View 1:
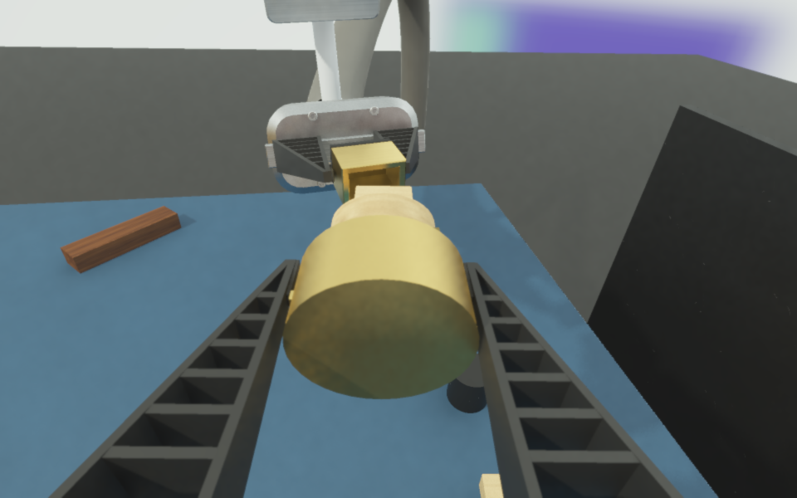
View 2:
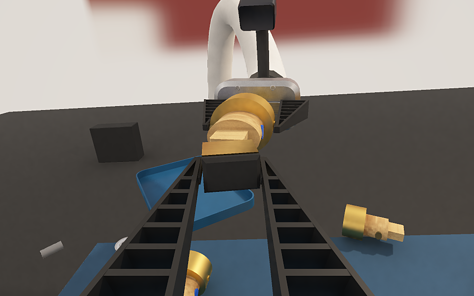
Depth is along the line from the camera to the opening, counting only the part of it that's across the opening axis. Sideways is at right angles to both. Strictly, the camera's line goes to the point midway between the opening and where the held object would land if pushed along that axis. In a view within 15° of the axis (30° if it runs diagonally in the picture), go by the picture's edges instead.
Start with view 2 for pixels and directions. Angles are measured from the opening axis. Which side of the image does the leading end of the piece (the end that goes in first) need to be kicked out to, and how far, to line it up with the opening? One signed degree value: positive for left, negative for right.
-18°
